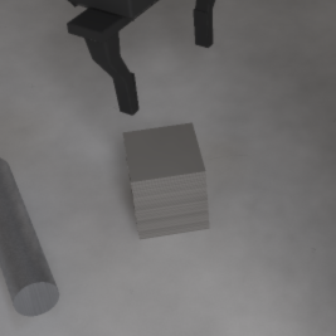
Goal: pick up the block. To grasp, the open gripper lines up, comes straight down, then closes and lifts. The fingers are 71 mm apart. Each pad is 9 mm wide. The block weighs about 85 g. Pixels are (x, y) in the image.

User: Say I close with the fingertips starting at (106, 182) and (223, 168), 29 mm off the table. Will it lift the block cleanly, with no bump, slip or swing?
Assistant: Yes
